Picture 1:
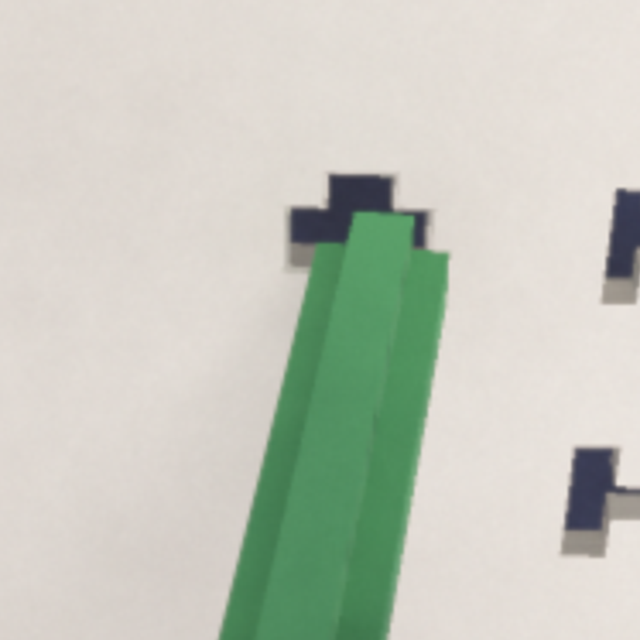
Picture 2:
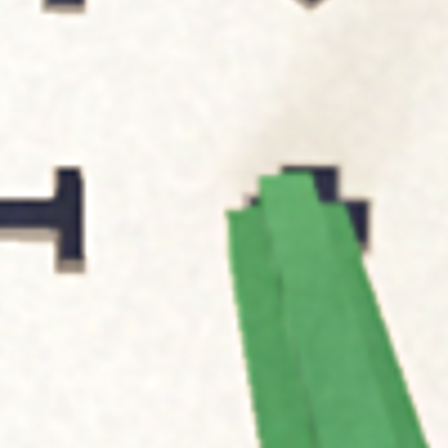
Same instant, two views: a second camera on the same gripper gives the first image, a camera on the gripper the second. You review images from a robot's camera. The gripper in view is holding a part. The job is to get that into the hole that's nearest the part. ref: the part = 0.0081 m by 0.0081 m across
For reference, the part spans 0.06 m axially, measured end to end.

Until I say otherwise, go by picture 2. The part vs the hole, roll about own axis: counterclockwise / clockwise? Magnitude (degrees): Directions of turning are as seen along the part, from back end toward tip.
1° counterclockwise
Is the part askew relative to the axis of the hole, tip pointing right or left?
left
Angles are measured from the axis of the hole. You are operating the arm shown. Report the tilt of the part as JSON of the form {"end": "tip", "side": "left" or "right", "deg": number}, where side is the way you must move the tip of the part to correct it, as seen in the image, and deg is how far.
{"end": "tip", "side": "right", "deg": 8}
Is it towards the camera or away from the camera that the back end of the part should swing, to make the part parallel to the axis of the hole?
away
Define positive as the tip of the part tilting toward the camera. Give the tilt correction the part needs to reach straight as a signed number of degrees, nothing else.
3
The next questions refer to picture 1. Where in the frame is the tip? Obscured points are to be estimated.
(382, 272)
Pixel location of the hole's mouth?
(358, 241)
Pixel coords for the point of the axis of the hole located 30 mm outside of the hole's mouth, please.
(370, 528)
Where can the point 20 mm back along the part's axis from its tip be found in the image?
(341, 464)
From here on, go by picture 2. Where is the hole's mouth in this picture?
(308, 226)
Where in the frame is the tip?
(285, 230)
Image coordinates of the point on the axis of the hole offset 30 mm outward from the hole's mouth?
(279, 393)
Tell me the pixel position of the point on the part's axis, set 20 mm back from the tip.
(310, 328)
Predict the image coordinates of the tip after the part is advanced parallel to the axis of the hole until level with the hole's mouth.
(287, 218)
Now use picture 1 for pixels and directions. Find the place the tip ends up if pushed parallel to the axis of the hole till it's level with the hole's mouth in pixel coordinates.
(381, 250)
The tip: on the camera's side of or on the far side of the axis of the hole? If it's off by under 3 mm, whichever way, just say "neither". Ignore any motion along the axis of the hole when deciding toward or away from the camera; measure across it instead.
neither
